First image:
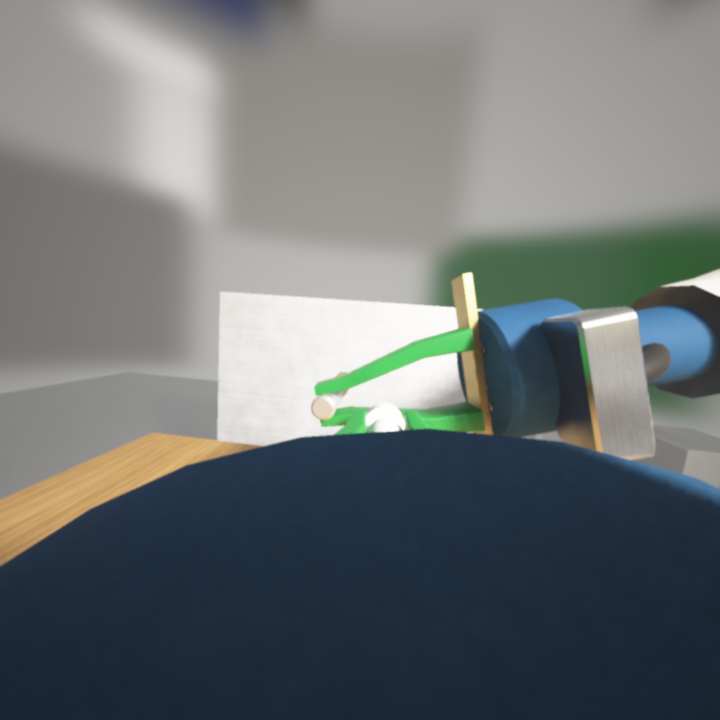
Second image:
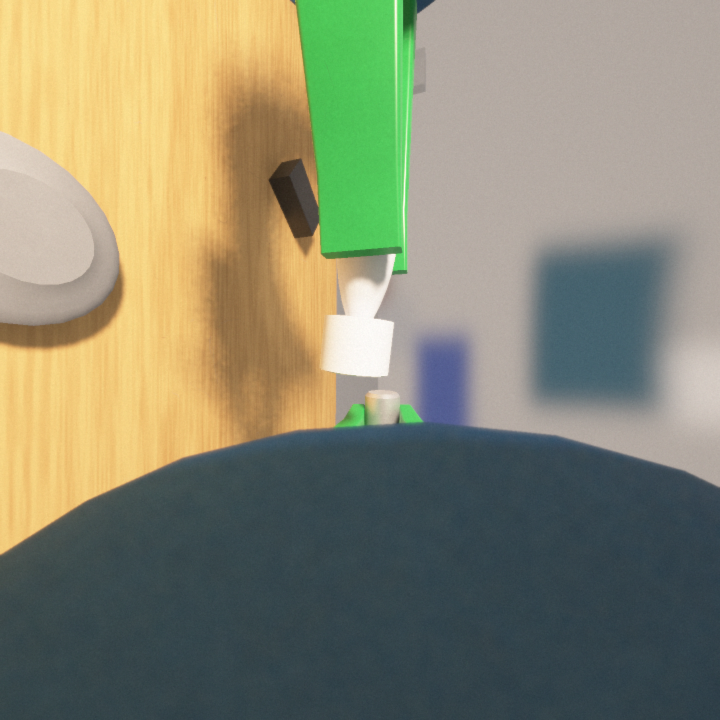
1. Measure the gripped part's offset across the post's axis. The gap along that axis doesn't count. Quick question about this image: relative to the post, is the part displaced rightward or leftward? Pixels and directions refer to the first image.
It's displaced rightward.
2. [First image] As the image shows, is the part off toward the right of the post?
Yes
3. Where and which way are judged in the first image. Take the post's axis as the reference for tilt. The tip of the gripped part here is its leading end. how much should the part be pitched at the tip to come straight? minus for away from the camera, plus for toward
+4.9°
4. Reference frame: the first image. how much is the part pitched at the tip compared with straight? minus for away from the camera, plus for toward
-4.9°
